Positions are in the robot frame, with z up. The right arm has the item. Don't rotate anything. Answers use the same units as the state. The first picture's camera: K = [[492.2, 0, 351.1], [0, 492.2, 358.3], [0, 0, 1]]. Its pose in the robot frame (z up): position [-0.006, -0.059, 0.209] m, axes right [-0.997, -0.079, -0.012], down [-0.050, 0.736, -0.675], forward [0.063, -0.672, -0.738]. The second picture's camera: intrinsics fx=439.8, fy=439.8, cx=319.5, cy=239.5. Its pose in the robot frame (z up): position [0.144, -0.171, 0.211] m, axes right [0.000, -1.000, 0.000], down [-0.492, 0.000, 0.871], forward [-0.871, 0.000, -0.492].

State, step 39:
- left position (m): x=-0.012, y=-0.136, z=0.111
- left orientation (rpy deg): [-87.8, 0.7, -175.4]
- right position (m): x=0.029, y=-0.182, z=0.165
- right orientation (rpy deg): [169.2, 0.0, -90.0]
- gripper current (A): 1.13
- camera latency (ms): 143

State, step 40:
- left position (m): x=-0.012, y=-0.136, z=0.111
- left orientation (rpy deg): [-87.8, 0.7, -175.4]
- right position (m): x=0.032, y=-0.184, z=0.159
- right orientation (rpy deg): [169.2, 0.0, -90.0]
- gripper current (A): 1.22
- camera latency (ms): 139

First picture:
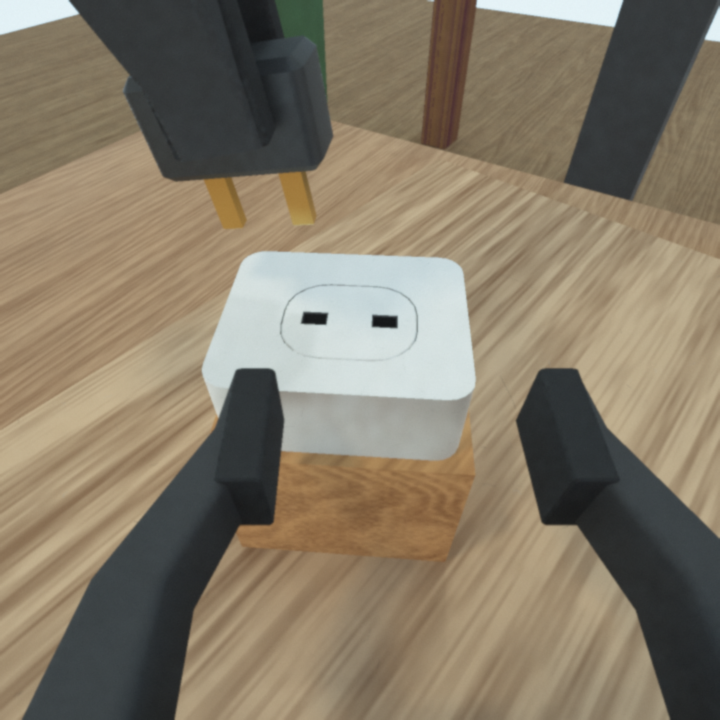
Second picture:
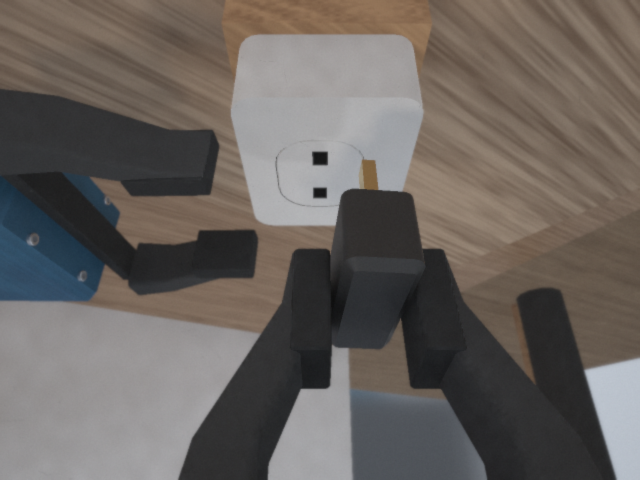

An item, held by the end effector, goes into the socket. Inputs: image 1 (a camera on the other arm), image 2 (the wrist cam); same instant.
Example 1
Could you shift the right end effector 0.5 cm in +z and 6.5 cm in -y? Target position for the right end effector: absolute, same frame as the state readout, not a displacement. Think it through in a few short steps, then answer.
Now at x=0.032, y=-0.184, z=0.159
Move by x=0.000, y=-0.065, z=0.005
x: 0.032 + 0.000 = 0.032
y: -0.184 - 0.065 = -0.249
z: 0.159 + 0.005 = 0.164
Answer: x=0.032, y=-0.249, z=0.164
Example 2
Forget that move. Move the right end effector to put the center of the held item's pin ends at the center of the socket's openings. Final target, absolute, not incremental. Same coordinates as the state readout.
x=0.008, y=-0.171, z=0.134
